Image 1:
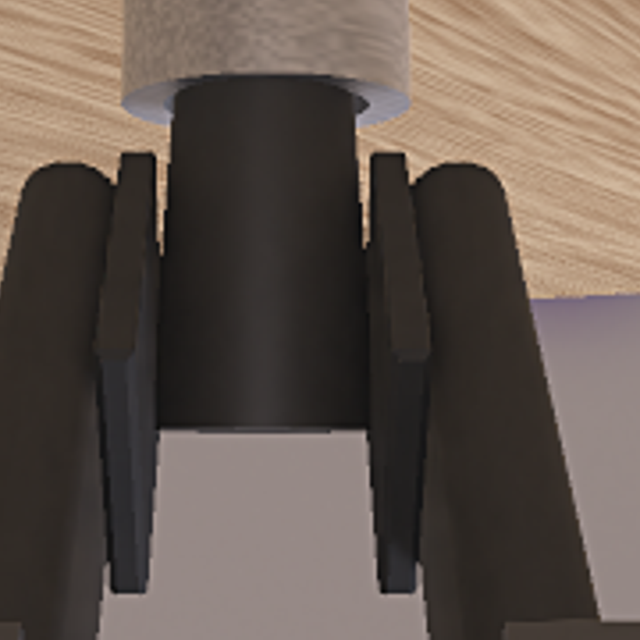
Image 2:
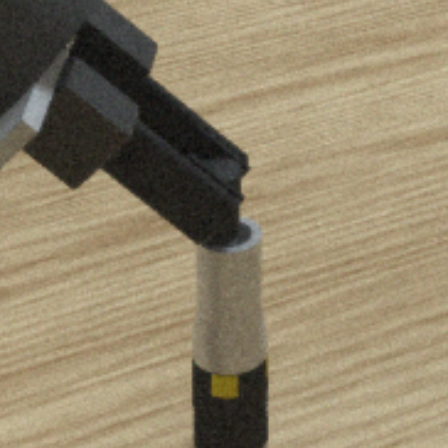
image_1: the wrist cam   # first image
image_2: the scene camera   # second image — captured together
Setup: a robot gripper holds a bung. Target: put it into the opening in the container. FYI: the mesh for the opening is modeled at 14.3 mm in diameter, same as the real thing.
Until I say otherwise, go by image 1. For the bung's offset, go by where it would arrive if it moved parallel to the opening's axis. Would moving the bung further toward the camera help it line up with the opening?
No
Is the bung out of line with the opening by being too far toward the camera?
Yes
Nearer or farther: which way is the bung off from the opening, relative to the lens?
Nearer
